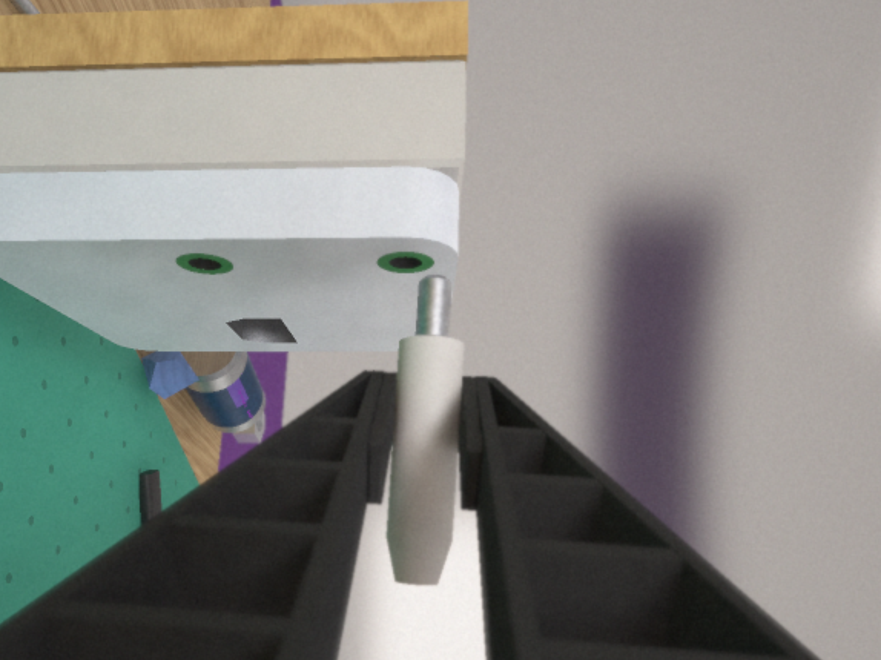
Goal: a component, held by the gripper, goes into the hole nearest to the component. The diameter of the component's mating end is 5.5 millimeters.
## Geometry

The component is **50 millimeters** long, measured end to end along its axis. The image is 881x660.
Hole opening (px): (405, 262)
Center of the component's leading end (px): (435, 278)
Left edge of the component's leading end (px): (424, 278)
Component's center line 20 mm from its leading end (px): (428, 398)
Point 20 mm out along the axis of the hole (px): (403, 372)
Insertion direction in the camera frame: [0.02, -1.00, 0.08]
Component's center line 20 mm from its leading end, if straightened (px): (434, 398)
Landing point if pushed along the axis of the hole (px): (436, 241)
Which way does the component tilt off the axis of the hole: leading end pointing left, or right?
Right
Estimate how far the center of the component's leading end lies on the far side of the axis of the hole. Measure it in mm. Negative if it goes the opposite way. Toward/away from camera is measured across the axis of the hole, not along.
-9.4
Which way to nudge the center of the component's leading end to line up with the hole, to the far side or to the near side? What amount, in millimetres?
9.4 mm to the far side
